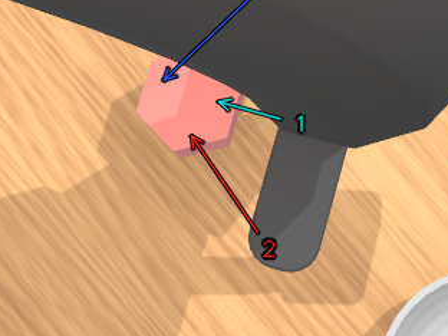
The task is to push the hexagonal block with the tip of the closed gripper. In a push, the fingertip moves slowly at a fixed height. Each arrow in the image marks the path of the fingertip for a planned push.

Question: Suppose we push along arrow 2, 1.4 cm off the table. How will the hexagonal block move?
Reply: It slides, and turns clockwise by about 15° (seen from above).

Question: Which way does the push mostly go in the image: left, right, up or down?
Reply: up

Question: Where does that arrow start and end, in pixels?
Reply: From (258, 232) to (191, 136)
